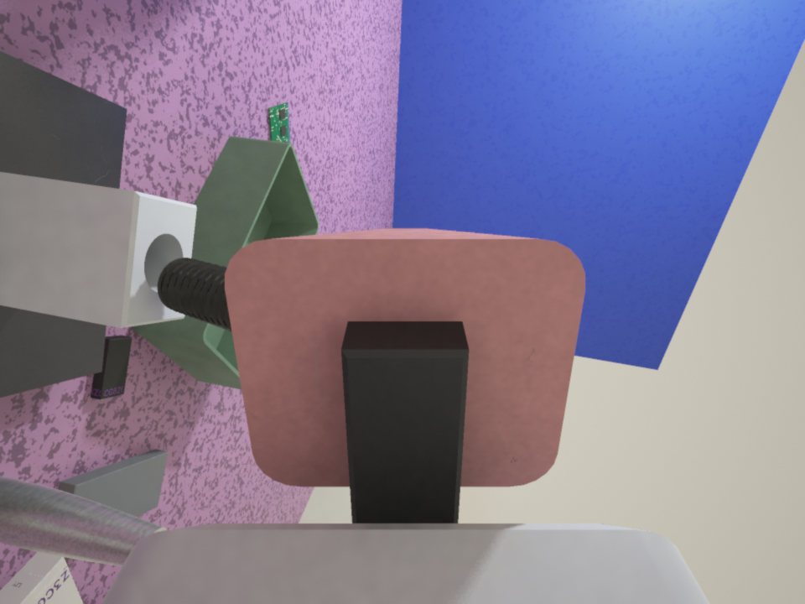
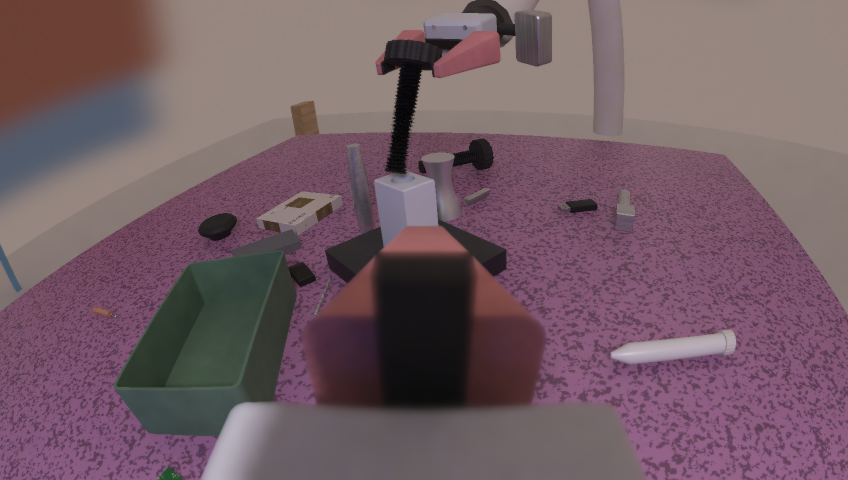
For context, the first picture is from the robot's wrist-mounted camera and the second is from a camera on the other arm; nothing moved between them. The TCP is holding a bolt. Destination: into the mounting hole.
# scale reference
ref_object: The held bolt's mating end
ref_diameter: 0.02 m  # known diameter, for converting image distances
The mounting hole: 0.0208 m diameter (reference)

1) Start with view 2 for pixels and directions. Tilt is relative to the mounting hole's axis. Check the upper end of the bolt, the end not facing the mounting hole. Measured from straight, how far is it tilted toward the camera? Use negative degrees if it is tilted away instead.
-14°
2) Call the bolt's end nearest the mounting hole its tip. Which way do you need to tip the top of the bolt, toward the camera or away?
toward
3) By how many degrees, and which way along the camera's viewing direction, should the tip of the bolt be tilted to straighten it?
14° away from the camera
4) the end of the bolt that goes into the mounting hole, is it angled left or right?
left
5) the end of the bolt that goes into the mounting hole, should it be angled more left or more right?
right
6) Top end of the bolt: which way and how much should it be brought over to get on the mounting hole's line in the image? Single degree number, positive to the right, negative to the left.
-15°
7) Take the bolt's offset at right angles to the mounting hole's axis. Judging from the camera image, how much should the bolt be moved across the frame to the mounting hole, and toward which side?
5.7 mm toward the right
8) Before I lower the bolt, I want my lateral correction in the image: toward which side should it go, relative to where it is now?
The right.
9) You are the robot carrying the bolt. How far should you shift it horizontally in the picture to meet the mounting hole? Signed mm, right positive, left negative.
+5.7 mm
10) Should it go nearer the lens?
Yes
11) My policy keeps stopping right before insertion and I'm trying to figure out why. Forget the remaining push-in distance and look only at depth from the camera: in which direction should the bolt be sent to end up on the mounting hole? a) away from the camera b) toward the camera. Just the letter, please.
b
